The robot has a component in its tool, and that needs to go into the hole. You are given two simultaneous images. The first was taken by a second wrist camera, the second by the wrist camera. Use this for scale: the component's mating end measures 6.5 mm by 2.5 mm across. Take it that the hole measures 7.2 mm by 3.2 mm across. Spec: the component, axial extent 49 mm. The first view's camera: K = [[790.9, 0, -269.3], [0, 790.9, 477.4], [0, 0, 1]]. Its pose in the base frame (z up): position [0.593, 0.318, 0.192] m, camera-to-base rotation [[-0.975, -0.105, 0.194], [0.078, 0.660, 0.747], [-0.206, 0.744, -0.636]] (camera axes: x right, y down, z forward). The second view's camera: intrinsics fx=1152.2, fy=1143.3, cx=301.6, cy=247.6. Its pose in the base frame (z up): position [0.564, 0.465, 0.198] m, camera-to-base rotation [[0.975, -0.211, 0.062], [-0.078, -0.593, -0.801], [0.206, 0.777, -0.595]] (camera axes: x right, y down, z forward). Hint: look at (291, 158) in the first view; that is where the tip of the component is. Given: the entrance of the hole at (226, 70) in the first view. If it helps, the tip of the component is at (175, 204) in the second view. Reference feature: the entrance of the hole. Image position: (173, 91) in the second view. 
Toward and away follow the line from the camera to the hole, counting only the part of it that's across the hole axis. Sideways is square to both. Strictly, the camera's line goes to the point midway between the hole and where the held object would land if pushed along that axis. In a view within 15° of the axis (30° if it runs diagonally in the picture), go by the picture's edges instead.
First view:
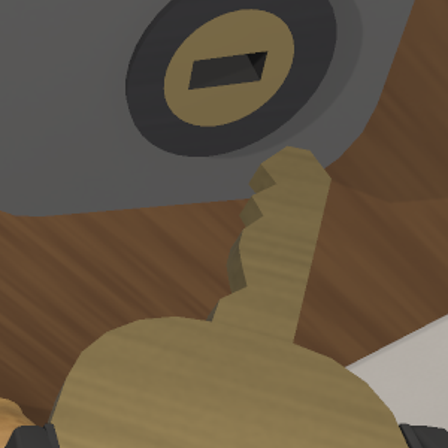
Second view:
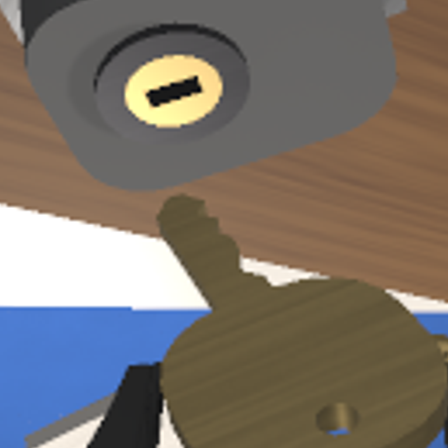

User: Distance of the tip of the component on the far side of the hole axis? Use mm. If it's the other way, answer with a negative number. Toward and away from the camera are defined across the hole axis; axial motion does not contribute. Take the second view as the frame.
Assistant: 0
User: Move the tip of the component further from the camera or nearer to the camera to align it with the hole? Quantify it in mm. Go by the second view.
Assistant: 0 mm
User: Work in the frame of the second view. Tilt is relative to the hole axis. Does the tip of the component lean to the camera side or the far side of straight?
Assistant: It leans to the far side, by 17°.
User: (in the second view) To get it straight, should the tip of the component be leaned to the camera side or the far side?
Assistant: Lean it 17° to the camera side.
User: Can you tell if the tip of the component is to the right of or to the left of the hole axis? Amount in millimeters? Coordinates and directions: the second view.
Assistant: 2 mm left
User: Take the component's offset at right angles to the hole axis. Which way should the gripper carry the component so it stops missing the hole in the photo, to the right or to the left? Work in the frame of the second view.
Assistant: It should carry it to the right.
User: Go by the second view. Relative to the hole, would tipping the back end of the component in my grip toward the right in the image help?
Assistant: No
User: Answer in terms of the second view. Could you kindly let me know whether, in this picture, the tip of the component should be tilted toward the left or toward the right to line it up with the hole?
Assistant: The tip should be tilted toward the right.
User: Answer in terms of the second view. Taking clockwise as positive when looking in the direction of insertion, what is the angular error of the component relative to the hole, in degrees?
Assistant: 12°
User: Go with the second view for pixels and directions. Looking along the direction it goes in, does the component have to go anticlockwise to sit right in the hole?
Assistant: Yes
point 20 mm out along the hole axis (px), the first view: (267, 157)
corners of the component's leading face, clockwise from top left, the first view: (287, 145), (309, 150), (295, 171), (274, 166)
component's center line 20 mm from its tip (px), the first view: (249, 318)
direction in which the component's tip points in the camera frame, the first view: [0.42, -0.84, 0.34]
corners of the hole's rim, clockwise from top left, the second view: (143, 91), (196, 75), (203, 91), (151, 108)
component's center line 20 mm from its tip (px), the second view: (240, 294)
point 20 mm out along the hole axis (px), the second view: (197, 207)
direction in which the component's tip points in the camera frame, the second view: [-0.42, -0.51, 0.75]
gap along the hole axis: 19 mm
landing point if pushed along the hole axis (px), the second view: (154, 93)
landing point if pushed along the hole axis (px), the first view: (249, 74)
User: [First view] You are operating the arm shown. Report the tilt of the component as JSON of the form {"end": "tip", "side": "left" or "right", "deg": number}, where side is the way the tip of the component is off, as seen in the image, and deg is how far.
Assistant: {"end": "tip", "side": "right", "deg": 22}
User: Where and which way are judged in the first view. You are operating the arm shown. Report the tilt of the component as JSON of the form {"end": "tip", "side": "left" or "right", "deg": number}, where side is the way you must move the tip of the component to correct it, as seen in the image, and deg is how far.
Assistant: {"end": "tip", "side": "left", "deg": 22}
